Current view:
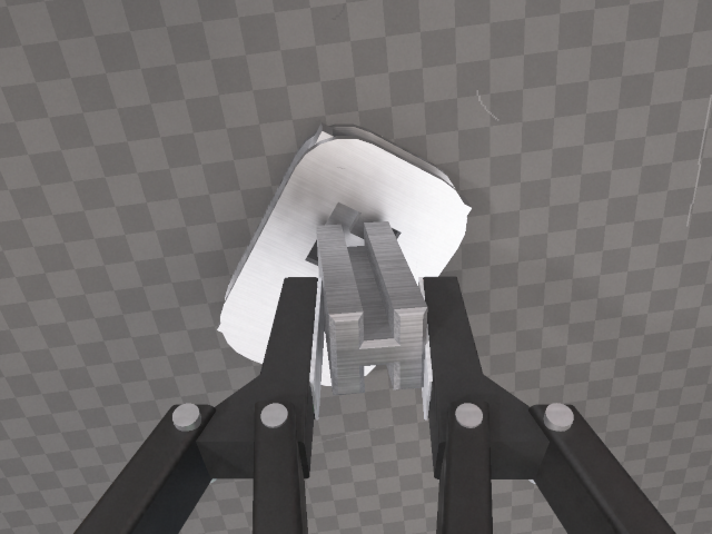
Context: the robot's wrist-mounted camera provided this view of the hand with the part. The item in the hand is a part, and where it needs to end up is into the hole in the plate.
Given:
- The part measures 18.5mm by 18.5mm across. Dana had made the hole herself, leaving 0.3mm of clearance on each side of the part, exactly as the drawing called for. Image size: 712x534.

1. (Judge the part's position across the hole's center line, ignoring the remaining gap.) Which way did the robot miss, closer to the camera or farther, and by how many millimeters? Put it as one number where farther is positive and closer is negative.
+1 mm

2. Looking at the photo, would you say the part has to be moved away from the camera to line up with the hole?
No

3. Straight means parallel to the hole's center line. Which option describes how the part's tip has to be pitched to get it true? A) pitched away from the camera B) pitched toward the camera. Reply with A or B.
B

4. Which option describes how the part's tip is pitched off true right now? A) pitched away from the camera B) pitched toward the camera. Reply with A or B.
A

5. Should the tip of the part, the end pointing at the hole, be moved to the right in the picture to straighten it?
Yes

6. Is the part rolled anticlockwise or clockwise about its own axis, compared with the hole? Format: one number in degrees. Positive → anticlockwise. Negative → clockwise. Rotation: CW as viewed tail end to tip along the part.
30

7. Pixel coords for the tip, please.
(352, 254)

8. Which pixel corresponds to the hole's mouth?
(352, 246)

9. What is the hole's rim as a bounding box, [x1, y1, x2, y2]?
[304, 205, 401, 284]

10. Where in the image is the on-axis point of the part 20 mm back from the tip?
(362, 289)

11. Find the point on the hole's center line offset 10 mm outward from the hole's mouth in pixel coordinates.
(355, 264)

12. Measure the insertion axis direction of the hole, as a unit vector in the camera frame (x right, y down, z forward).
[-0.07, -0.49, 0.87]

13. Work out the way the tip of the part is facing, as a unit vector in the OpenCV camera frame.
[-0.11, -0.42, 0.90]

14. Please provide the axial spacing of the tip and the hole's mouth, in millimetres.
3

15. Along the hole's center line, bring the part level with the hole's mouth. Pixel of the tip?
(352, 250)
